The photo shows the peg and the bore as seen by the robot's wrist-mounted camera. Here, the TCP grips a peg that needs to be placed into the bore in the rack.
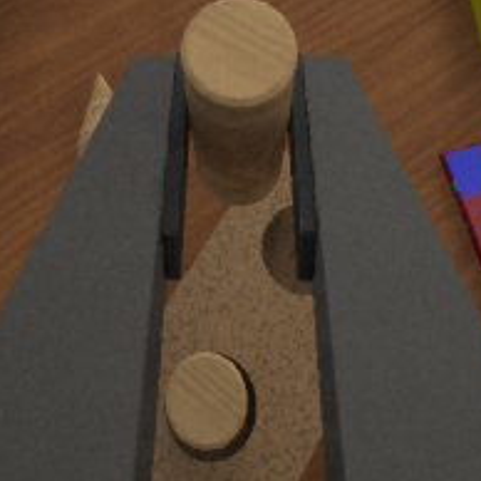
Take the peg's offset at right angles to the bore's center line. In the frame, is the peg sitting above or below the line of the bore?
Above

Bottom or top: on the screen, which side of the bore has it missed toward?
top

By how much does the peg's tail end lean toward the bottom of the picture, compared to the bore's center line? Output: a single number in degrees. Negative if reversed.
-1

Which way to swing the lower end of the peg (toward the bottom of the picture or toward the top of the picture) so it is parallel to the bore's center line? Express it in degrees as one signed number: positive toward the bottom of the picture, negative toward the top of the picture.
-1
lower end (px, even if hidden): (239, 162)
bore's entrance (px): (303, 248)
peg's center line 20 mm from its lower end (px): (239, 120)
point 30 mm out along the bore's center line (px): (312, 217)
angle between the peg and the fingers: 68°
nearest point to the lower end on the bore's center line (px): (323, 182)
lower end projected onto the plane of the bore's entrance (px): (240, 232)
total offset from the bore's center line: 14.0 mm
